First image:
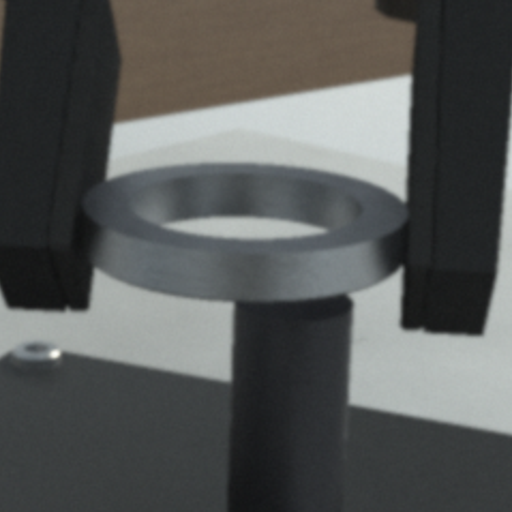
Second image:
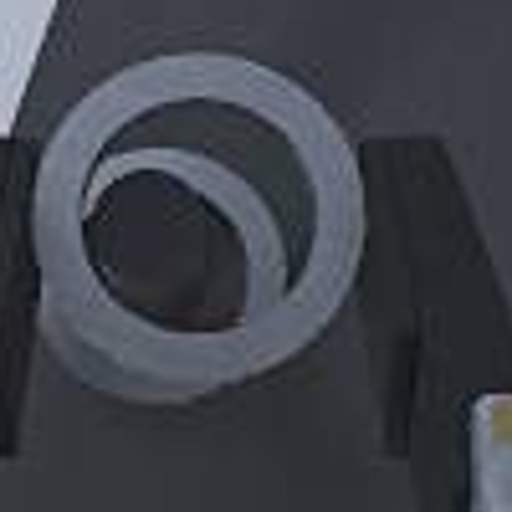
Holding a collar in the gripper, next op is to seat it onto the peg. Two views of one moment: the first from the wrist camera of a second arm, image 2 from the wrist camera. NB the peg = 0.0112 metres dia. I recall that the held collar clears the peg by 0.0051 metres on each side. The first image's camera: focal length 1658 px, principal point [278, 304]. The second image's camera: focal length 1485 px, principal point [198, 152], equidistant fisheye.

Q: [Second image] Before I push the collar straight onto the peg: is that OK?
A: No. Shift the collar 4.8 mm left. Then slide it straight on.
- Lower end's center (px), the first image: [244, 250]
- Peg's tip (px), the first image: [293, 300]
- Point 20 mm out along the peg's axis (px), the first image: [303, 88]
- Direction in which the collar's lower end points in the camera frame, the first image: [-0.04, 0.94, 0.33]
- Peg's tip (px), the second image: [148, 226]
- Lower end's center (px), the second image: [198, 223]
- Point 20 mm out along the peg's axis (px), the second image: [140, 183]
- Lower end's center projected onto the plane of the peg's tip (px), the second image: [198, 231]
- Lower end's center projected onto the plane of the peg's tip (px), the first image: [242, 296]

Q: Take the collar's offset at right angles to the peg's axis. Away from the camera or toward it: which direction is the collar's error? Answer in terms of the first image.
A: Away from the camera.

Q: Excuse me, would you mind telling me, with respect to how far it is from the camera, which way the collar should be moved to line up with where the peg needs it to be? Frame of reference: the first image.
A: Nearer the camera
